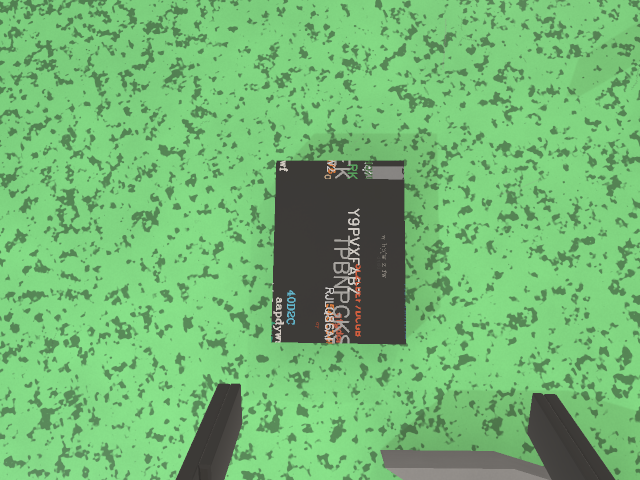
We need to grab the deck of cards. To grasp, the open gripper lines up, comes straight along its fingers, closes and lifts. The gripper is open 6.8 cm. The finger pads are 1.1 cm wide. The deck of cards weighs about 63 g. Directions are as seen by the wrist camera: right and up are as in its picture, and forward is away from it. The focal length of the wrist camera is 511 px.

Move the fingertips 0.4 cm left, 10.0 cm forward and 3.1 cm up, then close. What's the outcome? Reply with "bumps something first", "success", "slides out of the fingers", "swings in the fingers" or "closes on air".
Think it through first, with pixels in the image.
Open fingertips: (266, 260) and (424, 263)
Their height above the table: 2.2 cm
Way in: clear.
Between the pads: nothing. They close 0.3 cm short of it.
Answer: closes on air
